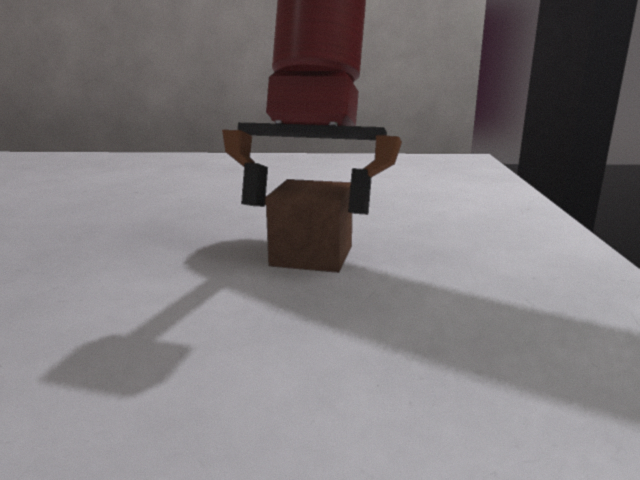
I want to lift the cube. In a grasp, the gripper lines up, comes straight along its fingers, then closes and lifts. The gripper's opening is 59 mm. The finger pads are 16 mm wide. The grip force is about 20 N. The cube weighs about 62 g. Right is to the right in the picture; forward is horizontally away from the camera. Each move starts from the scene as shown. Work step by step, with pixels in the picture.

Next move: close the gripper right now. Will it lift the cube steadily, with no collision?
Open fingertips: (260, 206) and (350, 213)
Their height above the table: 38 mm
Way in: clear.
The fingers overlap it by 13 mm from their tips.
Width at the pads: 46 mm
Once gripped, the pads press on it head-on.
Weight: about 62 g
Center of mass: (311, 223)
The pads can hold that.
Answer: Yes

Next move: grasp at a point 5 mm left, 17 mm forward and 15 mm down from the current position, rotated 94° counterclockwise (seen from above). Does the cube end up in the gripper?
Open fingertips: (285, 238) and (307, 210)
Their height above the table: 23 mm
Way in: clear.
The fingers overlap it by 27 mm from their tips.
Width at the pads: 47 mm
Once gripped, the pads press on it head-on.
Weight: about 62 g
Center of mass: (311, 223)
The pads can hold that.
Answer: Yes

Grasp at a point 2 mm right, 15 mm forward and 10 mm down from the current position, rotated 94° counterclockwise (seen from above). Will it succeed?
Open fingertips: (298, 231) and (317, 204)
Their height above the table: 28 mm
Way in: clear.
The fingers overlap it by 23 mm from their tips.
Width at the pads: 46 mm
Once gripped, the pads press on it head-on.
Weight: about 62 g
Center of mass: (311, 223)
The pads can hold that.
Answer: Yes

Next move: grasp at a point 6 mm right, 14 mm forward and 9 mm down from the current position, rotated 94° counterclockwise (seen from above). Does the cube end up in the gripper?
Open fingertips: (303, 230) and (322, 203)
Their height above the table: 29 mm
Way in: clear.
The fingers overlap it by 22 mm from their tips.
Width at the pads: 47 mm
Once gripped, the pads press on it head-on.
Weight: about 62 g
Center of mass: (311, 223)
The pads can hold that.
Answer: Yes.

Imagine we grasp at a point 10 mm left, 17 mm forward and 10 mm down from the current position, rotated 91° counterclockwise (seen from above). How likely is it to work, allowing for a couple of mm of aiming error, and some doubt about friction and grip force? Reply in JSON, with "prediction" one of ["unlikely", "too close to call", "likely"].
Open fingertips: (276, 231) and (302, 204)
Their height above the table: 27 mm
Way in: clear.
The fingers overlap it by 22 mm from their tips.
Width at the pads: 46 mm
Once gripped, the pads press on it head-on.
Weight: about 62 g
Center of mass: (311, 223)
The pads can hold that.
Answer: {"prediction": "likely"}

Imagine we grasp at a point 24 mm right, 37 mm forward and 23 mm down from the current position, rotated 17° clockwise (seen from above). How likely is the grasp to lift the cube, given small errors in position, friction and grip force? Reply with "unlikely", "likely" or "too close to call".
Open fingertips: (305, 218) and (377, 232)
Their height above the table: 14 mm
Way in: clear.
The fingers overlap it by 23 mm from their tips.
They meet a corner or a slope.
That's too steep for friction to hold.
Answer: unlikely
